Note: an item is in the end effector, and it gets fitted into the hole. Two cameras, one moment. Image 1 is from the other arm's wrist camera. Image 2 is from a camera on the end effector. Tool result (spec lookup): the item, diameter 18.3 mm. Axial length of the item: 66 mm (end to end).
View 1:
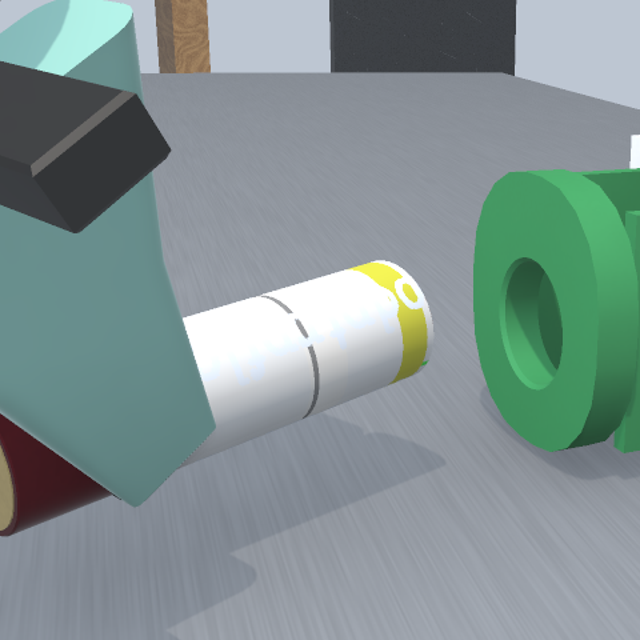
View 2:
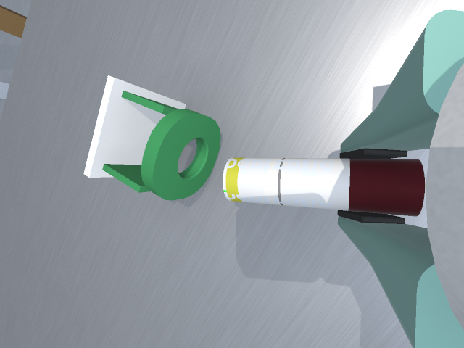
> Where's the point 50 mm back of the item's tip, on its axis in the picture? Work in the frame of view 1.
[94, 422]
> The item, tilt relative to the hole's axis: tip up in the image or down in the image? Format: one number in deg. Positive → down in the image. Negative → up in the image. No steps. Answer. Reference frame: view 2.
21
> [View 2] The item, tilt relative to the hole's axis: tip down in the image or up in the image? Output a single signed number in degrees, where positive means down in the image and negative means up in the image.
21
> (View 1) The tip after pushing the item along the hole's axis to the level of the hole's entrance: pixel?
[529, 302]
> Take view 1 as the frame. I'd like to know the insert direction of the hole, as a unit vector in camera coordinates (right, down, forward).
[0.88, -0.12, 0.45]
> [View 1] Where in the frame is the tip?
[393, 318]
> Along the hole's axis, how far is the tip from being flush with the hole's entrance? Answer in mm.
23.6 mm
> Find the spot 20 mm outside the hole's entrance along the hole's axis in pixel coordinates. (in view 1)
[415, 338]
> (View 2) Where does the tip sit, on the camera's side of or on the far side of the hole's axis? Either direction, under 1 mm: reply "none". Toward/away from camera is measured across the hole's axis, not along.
Camera's side
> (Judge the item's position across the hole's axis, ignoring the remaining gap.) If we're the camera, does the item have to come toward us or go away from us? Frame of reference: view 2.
away from us
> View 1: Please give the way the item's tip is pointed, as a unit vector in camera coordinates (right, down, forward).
[0.66, -0.28, 0.70]
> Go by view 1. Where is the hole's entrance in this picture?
[529, 323]
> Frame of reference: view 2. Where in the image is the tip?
[231, 179]
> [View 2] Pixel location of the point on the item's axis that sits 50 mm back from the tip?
[364, 185]
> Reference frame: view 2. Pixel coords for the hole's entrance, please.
[193, 159]
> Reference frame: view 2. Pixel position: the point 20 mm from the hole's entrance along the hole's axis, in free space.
[228, 175]
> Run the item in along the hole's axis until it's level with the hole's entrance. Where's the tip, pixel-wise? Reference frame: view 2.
[189, 159]
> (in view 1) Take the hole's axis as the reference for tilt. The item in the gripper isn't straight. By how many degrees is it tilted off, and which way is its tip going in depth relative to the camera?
19°, tip away from the camera
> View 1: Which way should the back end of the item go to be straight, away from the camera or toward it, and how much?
Away from the camera, 19 degrees.
